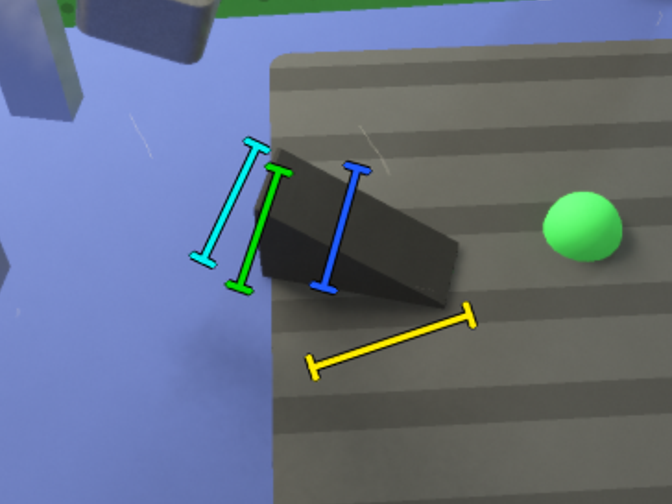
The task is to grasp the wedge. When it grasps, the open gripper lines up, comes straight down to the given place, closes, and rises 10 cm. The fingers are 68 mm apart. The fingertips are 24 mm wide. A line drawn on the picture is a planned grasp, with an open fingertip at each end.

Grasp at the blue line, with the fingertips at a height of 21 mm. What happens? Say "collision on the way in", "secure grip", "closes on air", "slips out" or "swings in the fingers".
secure grip
